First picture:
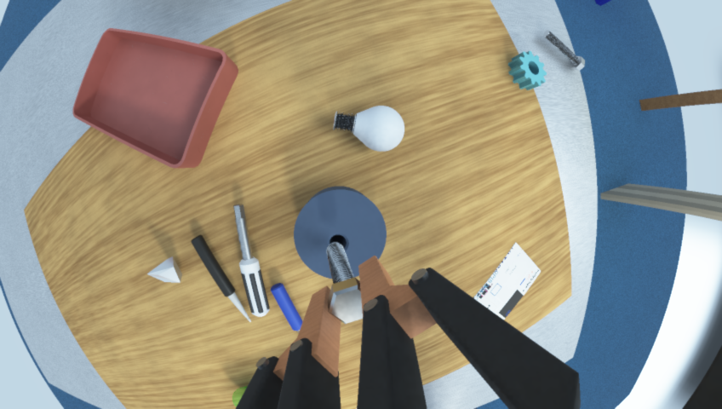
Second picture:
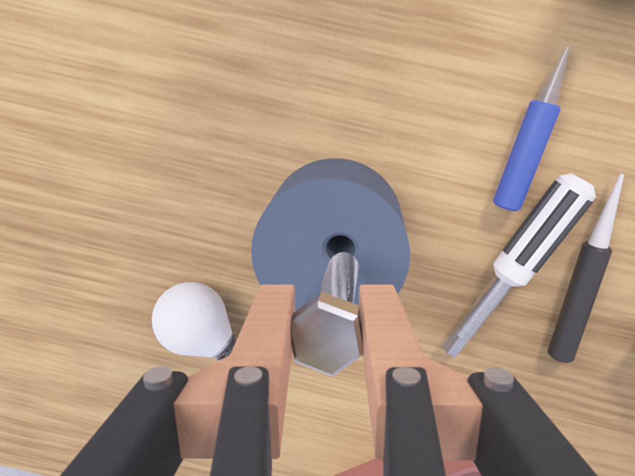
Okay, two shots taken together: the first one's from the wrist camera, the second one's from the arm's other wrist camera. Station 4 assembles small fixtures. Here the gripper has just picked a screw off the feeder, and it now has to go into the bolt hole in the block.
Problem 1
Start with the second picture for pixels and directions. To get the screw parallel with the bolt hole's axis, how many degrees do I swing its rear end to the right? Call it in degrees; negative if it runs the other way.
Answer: 3
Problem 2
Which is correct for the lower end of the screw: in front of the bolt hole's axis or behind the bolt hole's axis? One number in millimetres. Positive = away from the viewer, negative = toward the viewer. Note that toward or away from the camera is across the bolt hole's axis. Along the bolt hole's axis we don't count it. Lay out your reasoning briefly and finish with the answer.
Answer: The second picture: tip at (343, 265), bolt hole at (340, 250)
The first picture: tip at (334, 249), bolt hole at (337, 243)
Let g be the gap along the axis, d the offset away from the second picture's camera, and s the offset to the right in the second picture
s ≈ 1.8 mm
In the second picture it looks 5.0 mm out along the axis: 0.37 g + 0.93 d - 0.01 s = 5.0
In the first picture it looks 3.5 mm out along the axis: 0.27 g - 0.85 d + 0.44 s = 3.5
Solving: g = 12.0 mm, d = 0.6 mm
Answer: 0.6
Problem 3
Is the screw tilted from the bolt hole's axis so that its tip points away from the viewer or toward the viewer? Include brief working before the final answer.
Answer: If it were straight, the screw would be seen about 24° from end-on
It's seen about 17° from end-on
Its rear end leans 24 - 17 = 7° toward the viewer, so its tip points away from the viewer
Answer: Away
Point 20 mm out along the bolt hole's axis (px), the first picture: (338, 253)
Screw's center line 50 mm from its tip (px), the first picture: (348, 295)
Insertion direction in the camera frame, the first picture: [-0.06, -0.12, 0.99]
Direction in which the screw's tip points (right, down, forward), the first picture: [-0.16, -0.20, 0.97]
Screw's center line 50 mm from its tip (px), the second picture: (328, 326)
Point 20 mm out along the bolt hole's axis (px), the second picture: (337, 273)
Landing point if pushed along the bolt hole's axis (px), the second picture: (345, 252)
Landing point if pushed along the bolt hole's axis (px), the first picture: (334, 244)
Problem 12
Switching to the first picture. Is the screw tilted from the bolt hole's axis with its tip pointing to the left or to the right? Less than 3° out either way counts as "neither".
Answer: Left
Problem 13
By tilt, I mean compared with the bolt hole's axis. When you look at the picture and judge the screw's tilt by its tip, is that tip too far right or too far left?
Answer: The tip is too far left.
